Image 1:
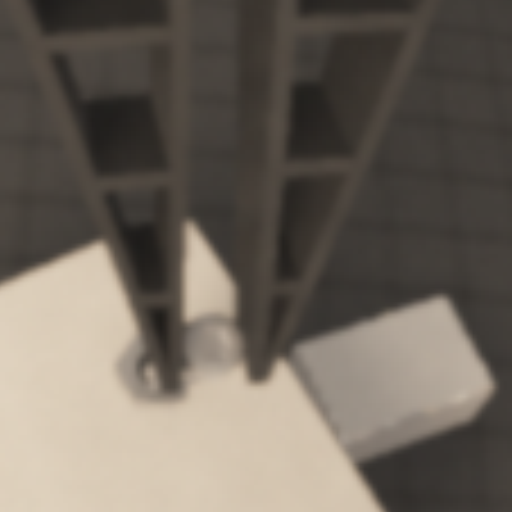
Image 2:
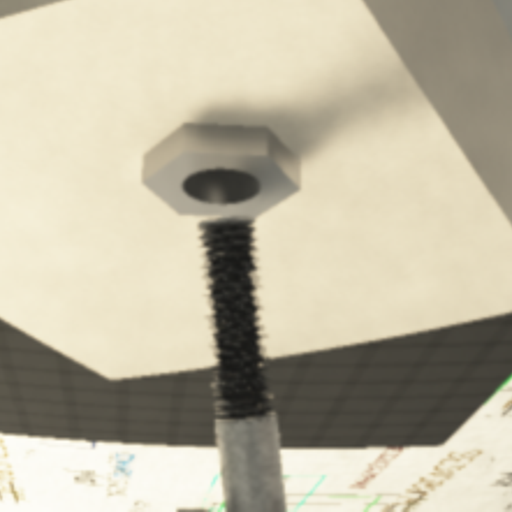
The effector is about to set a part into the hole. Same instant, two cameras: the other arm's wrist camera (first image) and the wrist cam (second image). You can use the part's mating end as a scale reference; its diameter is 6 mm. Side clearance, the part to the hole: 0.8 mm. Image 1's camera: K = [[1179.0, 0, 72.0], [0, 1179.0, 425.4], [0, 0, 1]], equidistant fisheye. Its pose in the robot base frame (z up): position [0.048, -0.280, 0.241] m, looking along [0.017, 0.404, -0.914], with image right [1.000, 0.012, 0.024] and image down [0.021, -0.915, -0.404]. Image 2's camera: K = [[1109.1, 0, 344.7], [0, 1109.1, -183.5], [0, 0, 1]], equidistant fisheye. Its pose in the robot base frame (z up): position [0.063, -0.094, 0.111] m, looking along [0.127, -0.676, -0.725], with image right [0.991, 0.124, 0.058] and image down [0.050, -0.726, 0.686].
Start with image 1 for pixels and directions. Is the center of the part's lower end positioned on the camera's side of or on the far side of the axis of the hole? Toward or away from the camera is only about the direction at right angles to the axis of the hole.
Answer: Camera's side
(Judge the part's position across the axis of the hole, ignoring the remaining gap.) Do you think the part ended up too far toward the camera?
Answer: Yes
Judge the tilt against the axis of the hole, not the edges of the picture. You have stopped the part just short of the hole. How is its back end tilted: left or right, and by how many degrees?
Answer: Right, 9°
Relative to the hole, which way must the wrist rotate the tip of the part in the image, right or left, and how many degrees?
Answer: Right, 9 degrees
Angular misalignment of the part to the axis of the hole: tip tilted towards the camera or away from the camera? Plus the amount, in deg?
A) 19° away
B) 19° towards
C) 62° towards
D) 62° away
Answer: A
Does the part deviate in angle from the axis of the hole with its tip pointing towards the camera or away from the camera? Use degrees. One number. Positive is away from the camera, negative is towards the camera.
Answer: 19
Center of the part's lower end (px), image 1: (162, 372)
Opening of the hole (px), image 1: (157, 367)
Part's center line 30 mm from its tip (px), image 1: (202, 351)
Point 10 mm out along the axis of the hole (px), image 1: (163, 340)
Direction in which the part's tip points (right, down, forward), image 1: [-0.12, 0.06, 0.99]
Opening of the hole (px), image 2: (221, 187)
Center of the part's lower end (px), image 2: (226, 220)
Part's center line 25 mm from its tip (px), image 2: (251, 474)
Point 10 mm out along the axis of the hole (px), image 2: (221, 282)
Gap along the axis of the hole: 2.5 mm
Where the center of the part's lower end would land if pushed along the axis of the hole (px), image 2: (226, 197)
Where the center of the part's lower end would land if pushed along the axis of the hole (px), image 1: (161, 379)
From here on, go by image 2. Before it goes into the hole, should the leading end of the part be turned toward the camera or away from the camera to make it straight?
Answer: away
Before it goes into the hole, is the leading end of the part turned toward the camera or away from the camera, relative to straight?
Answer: toward
